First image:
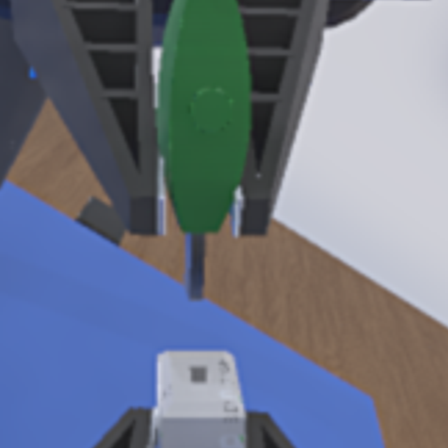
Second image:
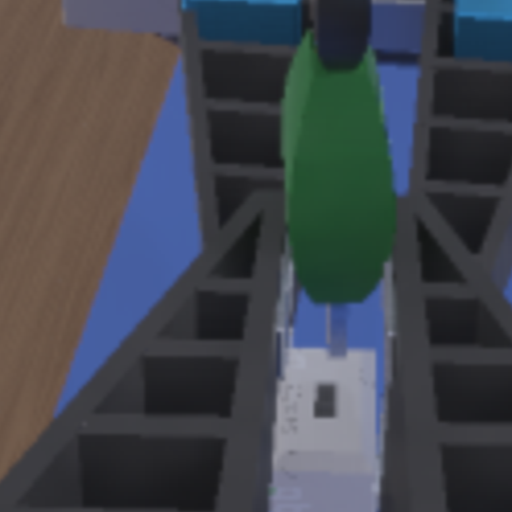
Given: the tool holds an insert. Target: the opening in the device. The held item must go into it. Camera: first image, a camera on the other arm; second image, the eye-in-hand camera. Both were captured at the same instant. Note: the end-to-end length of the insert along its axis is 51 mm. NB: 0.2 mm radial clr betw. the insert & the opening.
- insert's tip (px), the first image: (193, 294)
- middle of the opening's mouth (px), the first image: (199, 374)
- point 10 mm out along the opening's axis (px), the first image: (201, 307)
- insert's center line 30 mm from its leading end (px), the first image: (203, 54)
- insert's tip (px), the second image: (336, 343)
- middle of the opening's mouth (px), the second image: (325, 400)
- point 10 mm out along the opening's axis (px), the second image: (326, 336)
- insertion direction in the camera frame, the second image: [-0.01, 0.77, 0.64]
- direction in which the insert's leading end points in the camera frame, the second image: [0.00, 0.74, 0.68]
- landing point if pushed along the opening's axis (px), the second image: (334, 413)
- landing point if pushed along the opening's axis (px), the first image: (191, 368)
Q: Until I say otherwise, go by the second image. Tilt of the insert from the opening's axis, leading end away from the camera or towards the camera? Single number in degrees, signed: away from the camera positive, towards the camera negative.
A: +3
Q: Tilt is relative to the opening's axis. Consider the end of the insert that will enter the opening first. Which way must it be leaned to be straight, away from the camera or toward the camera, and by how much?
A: Toward the camera, 3°
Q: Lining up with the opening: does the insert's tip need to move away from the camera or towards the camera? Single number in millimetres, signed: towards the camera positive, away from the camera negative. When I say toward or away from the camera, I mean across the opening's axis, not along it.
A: -1.8
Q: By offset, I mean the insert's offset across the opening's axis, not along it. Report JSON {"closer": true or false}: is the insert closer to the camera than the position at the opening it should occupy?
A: {"closer": true}
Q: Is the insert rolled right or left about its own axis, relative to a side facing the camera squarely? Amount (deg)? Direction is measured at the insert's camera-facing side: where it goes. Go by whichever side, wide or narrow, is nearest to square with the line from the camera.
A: Can't tell exactly from this view: probably between 16 deg left and 15 deg right. I'd look again from closer, or from another side.
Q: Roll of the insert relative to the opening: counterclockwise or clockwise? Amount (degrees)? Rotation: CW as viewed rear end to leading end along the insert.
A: Hard to tell from this view: probably between 14 deg clockwise and 17 deg counterclockwise. I'd look again from closer, or from another side.
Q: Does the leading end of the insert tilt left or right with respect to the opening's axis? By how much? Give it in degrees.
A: right, 1 deg
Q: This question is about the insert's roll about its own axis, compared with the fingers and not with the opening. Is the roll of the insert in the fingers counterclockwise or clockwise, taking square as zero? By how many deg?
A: Can't tell exactly from this view: somewhere between 13 deg clockwise and 18 deg counterclockwise. A closer look or another angle would help.
